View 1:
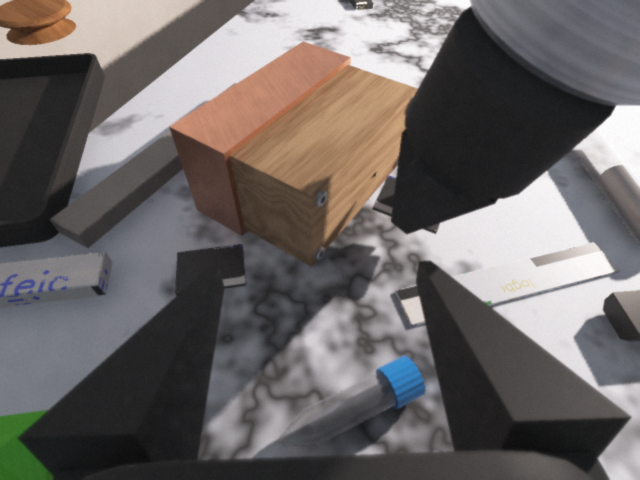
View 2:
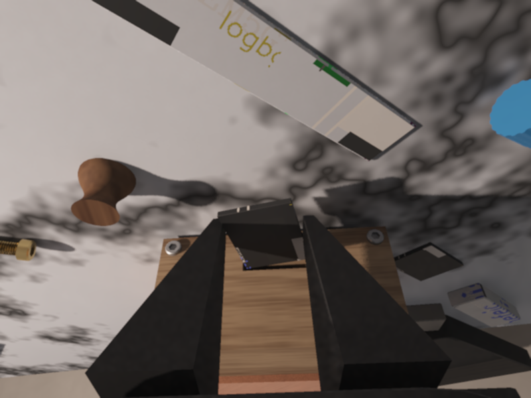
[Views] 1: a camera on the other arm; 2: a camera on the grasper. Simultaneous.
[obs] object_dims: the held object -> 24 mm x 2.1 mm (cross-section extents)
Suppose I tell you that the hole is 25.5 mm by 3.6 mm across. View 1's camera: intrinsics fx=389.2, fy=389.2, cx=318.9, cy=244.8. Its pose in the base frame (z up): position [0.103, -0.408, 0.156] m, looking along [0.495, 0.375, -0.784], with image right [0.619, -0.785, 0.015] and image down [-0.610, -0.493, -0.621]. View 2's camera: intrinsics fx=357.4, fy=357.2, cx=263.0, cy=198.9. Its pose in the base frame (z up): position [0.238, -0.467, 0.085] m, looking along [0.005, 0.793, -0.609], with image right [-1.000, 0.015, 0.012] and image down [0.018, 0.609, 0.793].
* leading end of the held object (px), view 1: (380, 191)
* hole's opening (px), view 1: (364, 187)
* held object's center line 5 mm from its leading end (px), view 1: (389, 195)
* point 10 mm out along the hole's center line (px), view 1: (381, 194)
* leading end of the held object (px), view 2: (277, 261)
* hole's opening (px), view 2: (274, 265)
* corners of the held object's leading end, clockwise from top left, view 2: (247, 264), (308, 254), (309, 259), (246, 268)
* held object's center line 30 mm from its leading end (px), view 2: (255, 211)
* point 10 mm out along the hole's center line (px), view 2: (272, 253)
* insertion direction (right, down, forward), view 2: [0.09, 0.61, 0.79]
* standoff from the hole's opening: 10 mm
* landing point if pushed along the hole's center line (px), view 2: (279, 273)
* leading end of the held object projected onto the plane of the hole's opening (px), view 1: (363, 183)
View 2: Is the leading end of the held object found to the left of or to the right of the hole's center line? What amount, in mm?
right, 2 mm
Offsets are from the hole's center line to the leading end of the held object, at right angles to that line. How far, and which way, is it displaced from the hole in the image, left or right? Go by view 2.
2 mm right
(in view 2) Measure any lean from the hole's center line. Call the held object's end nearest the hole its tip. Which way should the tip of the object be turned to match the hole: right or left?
Left
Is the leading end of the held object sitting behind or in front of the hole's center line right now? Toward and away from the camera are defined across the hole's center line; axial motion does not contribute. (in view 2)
in front
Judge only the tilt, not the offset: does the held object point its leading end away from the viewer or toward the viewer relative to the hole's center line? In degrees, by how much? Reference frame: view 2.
toward, 6.3°
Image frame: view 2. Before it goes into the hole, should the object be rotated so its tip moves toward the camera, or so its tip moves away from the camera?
It should be rotated so its tip moves away from the camera.
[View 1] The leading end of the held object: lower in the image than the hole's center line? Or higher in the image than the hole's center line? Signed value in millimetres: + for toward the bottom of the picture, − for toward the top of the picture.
-1
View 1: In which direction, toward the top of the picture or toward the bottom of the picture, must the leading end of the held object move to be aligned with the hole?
down
